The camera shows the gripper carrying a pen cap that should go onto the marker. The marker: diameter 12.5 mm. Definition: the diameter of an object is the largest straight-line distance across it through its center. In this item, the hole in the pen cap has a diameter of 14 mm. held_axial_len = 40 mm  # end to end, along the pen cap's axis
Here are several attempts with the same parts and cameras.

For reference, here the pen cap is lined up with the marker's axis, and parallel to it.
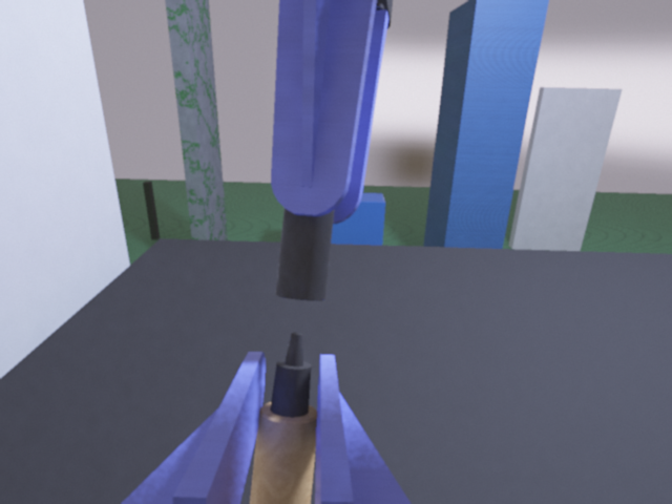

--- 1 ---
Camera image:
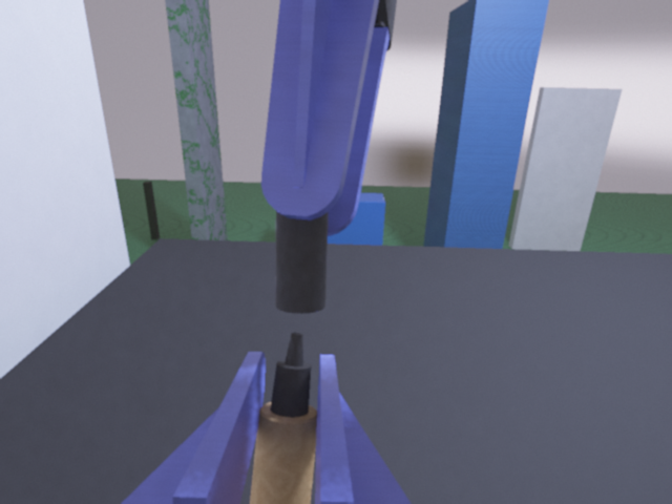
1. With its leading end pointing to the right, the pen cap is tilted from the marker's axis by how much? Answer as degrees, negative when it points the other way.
4

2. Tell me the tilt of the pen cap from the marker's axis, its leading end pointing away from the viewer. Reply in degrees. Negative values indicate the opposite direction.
10
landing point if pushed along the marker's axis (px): (297,333)
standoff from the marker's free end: 9 mm

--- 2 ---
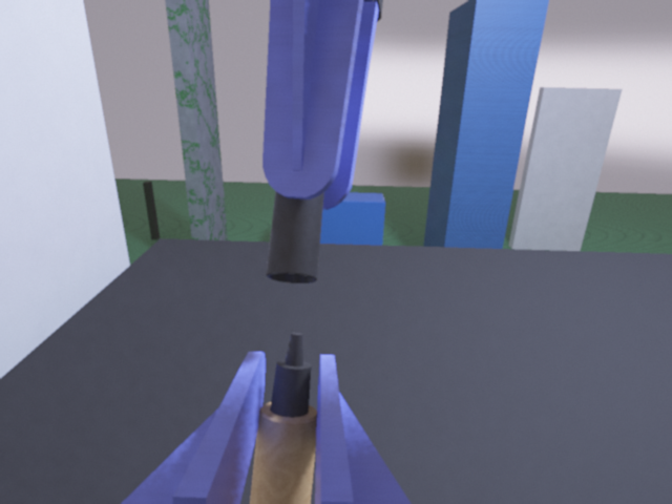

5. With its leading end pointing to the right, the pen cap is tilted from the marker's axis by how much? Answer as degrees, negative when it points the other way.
0

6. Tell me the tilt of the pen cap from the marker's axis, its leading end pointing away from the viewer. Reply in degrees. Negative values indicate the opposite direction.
-15
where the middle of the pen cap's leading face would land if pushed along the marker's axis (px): (286,334)
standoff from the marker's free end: 18 mm

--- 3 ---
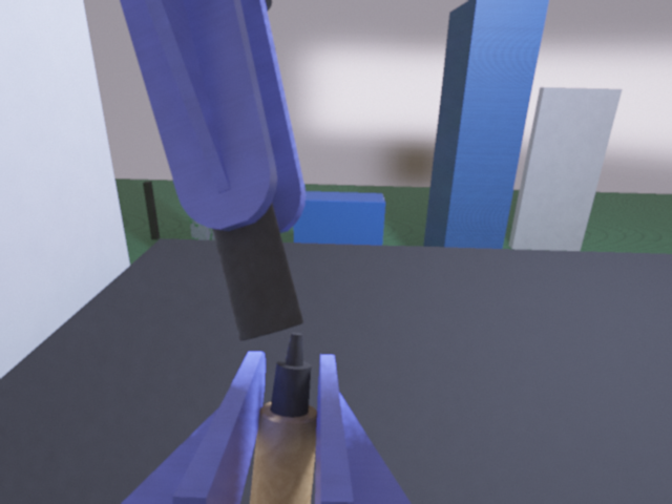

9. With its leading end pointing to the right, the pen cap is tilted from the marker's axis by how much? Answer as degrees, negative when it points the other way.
20

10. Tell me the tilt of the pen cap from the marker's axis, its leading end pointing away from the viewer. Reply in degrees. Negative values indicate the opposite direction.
-7
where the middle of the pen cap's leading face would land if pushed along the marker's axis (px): (270,354)
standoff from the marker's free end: 6 mm

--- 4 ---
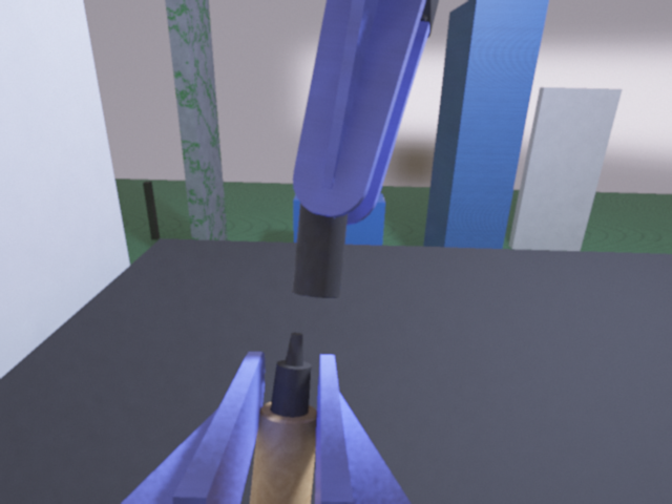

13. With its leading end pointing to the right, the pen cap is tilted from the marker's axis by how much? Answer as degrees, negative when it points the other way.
0

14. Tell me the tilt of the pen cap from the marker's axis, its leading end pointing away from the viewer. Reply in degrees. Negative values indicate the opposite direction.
2
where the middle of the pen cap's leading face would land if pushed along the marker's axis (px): (312,332)
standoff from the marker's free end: 13 mm
